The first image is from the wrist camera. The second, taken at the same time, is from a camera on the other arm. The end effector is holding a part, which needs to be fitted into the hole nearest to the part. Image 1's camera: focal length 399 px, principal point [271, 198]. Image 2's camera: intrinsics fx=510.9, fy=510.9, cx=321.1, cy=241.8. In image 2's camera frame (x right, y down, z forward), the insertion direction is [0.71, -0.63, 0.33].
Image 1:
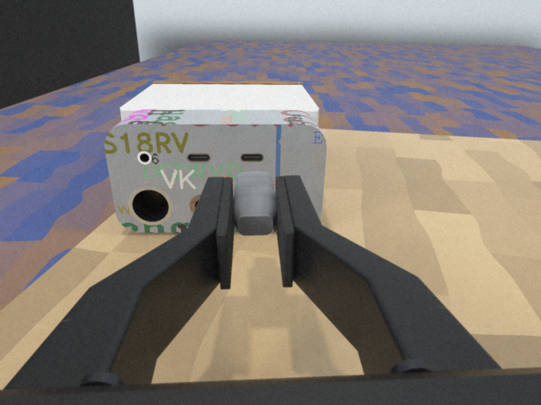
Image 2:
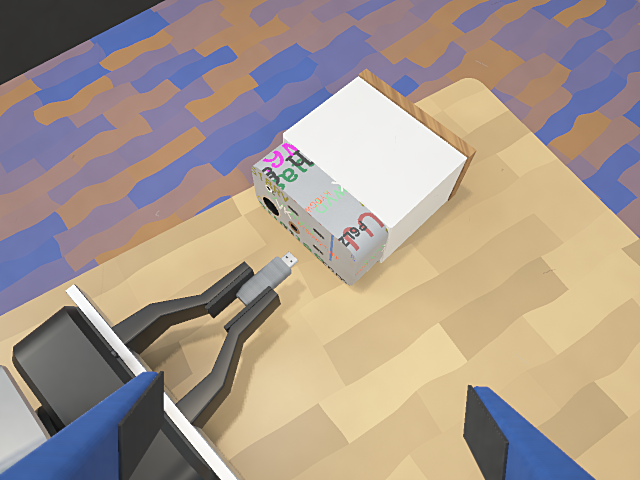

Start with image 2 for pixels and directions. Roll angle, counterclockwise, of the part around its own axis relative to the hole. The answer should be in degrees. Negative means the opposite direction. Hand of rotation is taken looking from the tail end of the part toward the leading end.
+1

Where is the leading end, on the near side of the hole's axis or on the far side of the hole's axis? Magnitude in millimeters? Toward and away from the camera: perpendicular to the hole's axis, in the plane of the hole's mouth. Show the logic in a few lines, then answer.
Image 2: leading end at [293, 256], hole at [318, 233]
Image 1: leading end at [253, 174], hole at [252, 157]
Let g be the gap along the axis, d the offset away from image 2's camera, and s the offset downward in image 2
s ≈ 0.3 mm
In image 2 it looks 18.9 mm out along the axis: 0.94 g + 0.33 d = 18.9
In image 1 it looks 6.0 mm out along the axis: 0.32 g + 0.89 d + 0.32 s = 6.0
Solving: g = 20.3 mm, d = -0.7 mm
Answer: 0.7 mm to the near side

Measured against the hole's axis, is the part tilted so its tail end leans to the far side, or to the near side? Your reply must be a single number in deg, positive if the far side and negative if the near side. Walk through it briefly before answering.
If it were straight, the part would be seen about 74° from end-on
It's seen about 74° from end-on
Its tail end leans 74 - 74 = 0°
Answer: 0

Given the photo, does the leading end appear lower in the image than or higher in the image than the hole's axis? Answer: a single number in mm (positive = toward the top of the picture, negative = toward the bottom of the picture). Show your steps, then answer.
Leading end at [293, 256], hole at [318, 233]
Gap along the axis ≈ 20.3 mm
Pushed straight in, it lands at [319, 233]
Its miss has a component of 0.6 px toward the bottom of the picture
Scale that way ≈ 1.75 px/mm
Offset = 0.6 / 1.75 = 0.3 mm
Answer: -0.3

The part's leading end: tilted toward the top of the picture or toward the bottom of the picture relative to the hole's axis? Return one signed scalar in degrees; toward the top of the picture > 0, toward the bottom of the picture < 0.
0
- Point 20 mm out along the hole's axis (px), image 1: [252, 175]
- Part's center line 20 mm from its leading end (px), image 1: [254, 198]
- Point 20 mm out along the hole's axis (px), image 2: [293, 255]
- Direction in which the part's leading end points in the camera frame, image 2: [0.71, -0.63, 0.33]
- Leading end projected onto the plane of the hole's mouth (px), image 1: [253, 156]
